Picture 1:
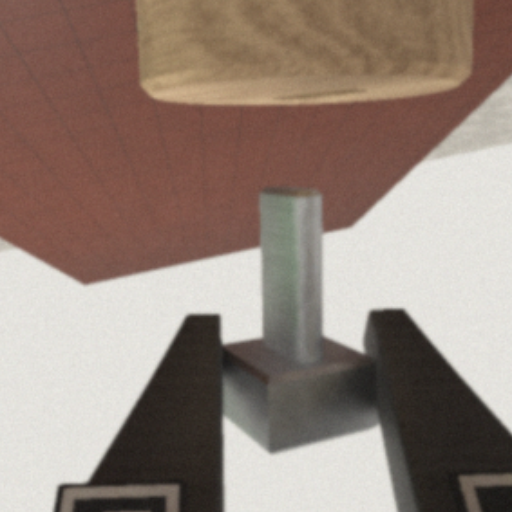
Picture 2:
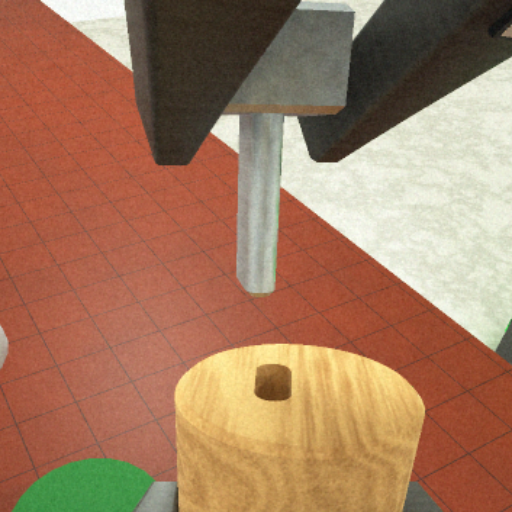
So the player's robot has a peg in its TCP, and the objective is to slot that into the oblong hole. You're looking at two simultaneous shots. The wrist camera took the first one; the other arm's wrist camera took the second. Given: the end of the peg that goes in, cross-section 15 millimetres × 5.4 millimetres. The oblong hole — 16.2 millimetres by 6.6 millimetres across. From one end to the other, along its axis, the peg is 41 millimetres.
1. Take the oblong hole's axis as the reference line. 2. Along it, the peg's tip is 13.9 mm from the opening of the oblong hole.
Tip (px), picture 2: [254, 287]
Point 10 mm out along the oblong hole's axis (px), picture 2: [276, 328]
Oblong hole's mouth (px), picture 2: [273, 381]
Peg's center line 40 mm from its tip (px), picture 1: [292, 417]
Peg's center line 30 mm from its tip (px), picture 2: [261, 98]
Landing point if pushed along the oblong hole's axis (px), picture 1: [288, 101]
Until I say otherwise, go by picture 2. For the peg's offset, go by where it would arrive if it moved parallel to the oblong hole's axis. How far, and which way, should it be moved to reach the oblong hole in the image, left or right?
4.4 mm right
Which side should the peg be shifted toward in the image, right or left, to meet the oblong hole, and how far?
Right, 4.4 mm
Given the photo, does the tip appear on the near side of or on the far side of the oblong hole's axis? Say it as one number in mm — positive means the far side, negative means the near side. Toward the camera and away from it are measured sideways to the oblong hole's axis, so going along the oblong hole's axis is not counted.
10.9
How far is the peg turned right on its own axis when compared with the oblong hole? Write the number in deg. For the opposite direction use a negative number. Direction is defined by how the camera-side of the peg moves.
13
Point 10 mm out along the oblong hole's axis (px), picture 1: [317, 164]
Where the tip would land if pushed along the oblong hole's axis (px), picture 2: [251, 357]
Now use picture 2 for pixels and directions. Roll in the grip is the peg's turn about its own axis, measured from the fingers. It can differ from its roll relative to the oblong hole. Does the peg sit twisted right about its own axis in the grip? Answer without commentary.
No
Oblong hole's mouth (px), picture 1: [317, 95]
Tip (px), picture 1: [289, 188]
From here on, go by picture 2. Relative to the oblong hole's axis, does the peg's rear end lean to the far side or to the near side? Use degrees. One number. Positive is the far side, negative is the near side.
1
